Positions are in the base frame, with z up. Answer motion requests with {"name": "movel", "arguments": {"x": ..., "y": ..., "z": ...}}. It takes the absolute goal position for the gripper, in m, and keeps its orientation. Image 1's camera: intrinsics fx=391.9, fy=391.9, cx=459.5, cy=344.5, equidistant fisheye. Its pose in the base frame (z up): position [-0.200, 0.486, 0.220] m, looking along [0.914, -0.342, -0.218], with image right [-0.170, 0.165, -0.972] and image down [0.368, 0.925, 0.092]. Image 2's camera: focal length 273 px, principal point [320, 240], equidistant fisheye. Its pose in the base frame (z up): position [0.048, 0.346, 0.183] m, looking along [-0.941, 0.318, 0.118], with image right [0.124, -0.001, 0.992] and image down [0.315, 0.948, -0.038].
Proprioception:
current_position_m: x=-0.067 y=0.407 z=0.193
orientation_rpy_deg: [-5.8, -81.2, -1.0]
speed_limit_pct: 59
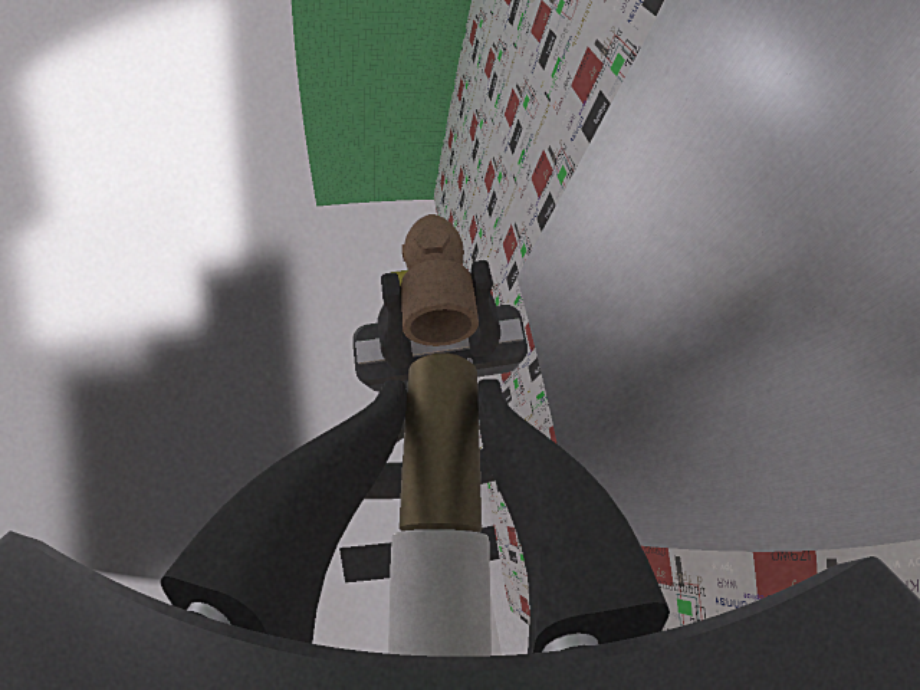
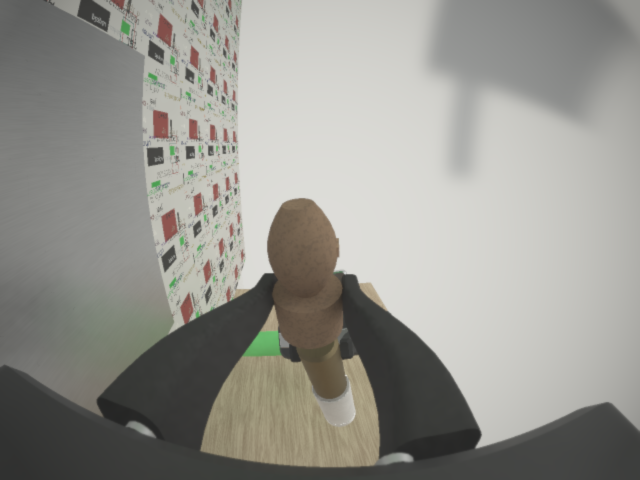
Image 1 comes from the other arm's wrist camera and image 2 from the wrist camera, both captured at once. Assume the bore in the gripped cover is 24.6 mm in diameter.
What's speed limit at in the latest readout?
59%
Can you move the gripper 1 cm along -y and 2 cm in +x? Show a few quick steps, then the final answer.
Now at x=-0.067 y=0.407 z=0.193
Move by x=0.020 y=-0.010 z=0.000
x: -0.067 + 0.020 = -0.047
y: 0.407 - 0.010 = 0.397
z: 0.193 + 0.000 = 0.193
Answer: {"name": "movel", "arguments": {"x": -0.047, "y": 0.397, "z": 0.193}}
